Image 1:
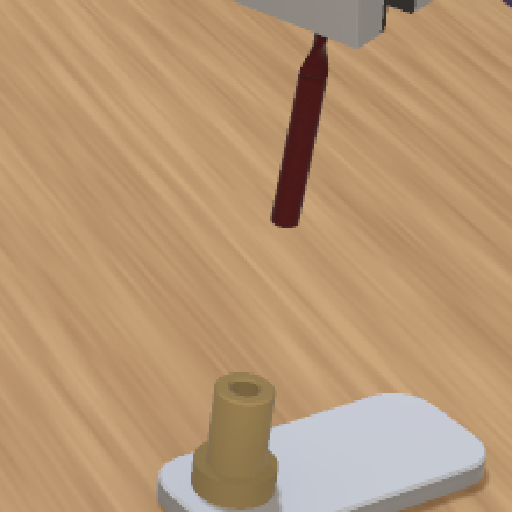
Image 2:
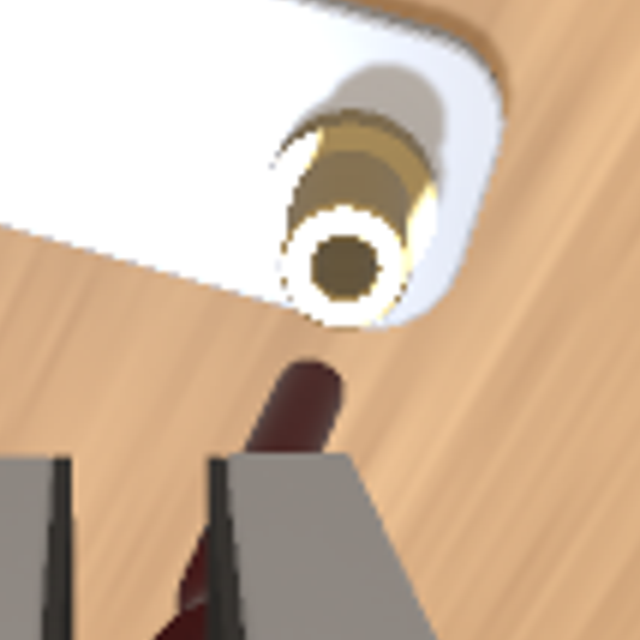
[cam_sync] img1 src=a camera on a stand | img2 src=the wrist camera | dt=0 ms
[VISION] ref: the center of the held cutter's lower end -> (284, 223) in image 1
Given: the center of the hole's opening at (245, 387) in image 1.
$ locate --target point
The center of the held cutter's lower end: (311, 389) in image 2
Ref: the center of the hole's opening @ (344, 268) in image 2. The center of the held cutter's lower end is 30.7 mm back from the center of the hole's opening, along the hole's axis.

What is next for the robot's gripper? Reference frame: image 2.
Swing the held cutter's rear end 7° right, pivoting on its leading end. Shift the held cutter 1.4 mm right and 2.2 mm farther from the camera. Then guide it straight in.
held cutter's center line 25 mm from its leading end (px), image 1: (314, 71)
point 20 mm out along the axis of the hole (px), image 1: (258, 280)
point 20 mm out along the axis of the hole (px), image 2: (336, 364)
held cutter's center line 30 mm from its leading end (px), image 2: (210, 613)
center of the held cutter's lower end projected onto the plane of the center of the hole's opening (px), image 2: (327, 237)
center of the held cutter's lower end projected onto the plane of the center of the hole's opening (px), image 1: (262, 390)
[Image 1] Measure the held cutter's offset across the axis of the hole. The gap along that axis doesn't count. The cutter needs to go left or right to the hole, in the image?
Left
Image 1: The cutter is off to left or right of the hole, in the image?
Right
